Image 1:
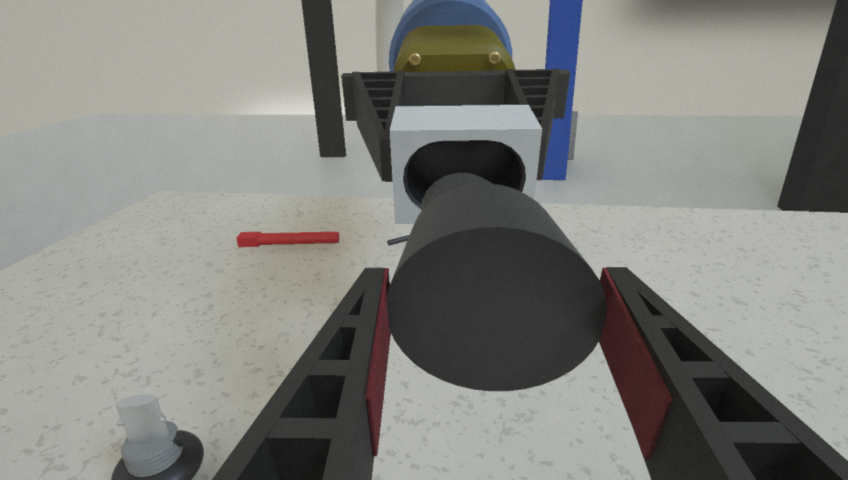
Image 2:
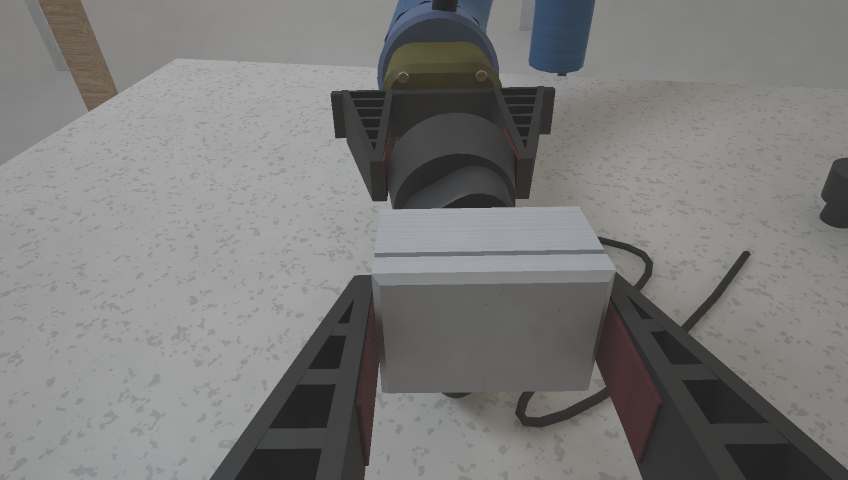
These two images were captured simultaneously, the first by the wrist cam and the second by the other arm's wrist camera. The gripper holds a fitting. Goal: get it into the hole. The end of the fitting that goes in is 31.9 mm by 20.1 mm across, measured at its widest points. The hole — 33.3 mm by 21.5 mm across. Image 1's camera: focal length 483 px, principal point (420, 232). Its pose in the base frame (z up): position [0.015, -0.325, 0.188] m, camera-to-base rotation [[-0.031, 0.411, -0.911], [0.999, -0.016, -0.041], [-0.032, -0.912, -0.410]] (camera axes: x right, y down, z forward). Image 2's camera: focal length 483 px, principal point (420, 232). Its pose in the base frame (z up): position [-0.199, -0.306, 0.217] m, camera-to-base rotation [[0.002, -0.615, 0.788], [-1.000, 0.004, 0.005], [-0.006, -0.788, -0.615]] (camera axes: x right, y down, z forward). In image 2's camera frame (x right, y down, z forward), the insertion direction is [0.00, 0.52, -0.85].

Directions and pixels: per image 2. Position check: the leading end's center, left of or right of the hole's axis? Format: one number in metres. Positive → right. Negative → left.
-0.0036
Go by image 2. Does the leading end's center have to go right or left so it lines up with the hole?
Right
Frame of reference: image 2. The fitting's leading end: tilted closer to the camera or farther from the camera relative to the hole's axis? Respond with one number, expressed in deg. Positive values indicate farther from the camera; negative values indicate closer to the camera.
0
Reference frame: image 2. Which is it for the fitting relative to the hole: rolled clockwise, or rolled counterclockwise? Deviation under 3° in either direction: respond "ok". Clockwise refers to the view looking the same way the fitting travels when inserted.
Clockwise
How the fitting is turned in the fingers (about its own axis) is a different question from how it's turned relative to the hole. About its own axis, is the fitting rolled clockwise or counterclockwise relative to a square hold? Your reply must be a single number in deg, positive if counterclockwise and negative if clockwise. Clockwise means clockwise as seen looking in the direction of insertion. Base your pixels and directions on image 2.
-31
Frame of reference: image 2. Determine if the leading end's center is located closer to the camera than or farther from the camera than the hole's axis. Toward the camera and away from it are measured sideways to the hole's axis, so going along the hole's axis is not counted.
Farther
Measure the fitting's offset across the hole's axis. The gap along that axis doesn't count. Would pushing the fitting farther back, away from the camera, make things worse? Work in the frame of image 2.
Yes
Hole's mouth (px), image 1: (464, 179)
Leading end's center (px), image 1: (479, 216)
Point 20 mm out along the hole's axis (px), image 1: (468, 212)
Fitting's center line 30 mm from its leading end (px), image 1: (490, 287)
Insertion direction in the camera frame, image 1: [0.03, -0.51, 0.86]
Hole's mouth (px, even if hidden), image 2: (476, 265)
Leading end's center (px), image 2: (457, 237)
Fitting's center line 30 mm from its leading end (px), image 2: (451, 186)
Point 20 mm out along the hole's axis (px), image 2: (469, 221)
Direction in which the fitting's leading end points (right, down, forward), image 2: [0.00, 0.52, -0.85]
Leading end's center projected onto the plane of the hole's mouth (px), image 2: (462, 276)
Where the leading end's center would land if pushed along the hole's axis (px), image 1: (474, 188)
